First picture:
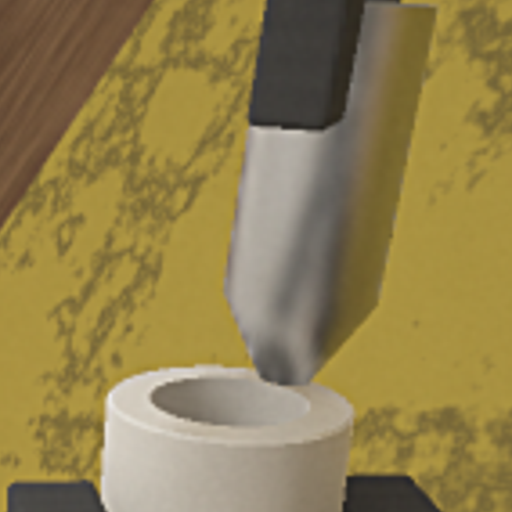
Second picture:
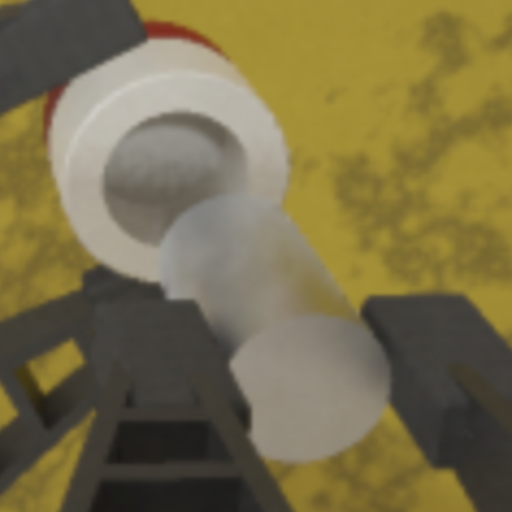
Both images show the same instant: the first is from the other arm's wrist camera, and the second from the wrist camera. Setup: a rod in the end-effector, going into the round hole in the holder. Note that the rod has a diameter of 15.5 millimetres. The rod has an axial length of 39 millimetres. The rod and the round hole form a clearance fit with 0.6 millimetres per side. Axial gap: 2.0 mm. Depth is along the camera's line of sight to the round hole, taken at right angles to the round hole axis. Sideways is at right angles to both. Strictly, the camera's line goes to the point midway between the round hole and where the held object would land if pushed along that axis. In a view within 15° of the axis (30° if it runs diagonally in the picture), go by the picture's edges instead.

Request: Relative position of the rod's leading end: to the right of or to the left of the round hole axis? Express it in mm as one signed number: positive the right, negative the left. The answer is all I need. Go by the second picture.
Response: 1.0
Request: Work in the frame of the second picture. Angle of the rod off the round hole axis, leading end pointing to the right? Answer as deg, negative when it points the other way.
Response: -1
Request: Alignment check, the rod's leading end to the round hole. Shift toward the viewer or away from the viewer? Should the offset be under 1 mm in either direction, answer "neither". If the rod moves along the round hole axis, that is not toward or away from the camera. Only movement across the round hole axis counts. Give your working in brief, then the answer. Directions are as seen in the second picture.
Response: The second picture: leading end at (210, 226), round hole at (175, 181)
The first picture: leading end at (283, 379), round hole at (228, 400)
Let g be the gap along the axis, d the offset away from the second picture's camera, and s the offset to the right in the second picture
s ≈ 1.0 mm
In the second picture it looks 6.3 mm out along the axis: 0.36 g + 0.93 d - 0.01 s = 6.3
In the first picture it looks 2.8 mm out along the axis: 0.95 g + 0.09 d + 0.3 s = 2.8
Solving: g = 2.1 mm, d = 6.0 mm
=> Toward
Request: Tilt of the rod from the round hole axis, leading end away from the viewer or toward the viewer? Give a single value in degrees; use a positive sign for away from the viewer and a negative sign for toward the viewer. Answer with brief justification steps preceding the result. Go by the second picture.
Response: Leading end at (210, 226)
30 mm back along its center line: (280, 346)
If it were straight, that would be at (267, 334)
The difference has a component of 17.3 px away from the viewer
At about 9.31 px/mm, that's 17.3 / 9.31 = 1.9 mm
Its tail end leans asin(1.9 / 30) = 4° that way, so its leading end points toward the viewer
=> -4
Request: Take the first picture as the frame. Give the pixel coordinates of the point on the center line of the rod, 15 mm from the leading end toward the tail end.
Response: (308, 242)
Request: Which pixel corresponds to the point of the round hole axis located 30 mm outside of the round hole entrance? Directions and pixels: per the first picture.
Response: (257, 119)
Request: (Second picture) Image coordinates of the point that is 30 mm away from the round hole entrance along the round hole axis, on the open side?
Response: (227, 280)
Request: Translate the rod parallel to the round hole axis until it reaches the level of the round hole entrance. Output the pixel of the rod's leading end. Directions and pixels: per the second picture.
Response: (206, 220)
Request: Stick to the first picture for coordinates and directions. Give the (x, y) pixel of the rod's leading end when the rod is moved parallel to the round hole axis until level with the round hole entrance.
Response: (281, 396)
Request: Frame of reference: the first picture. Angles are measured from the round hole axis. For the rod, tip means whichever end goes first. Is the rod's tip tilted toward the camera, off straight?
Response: Yes.
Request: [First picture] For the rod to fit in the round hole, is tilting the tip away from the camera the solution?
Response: Yes
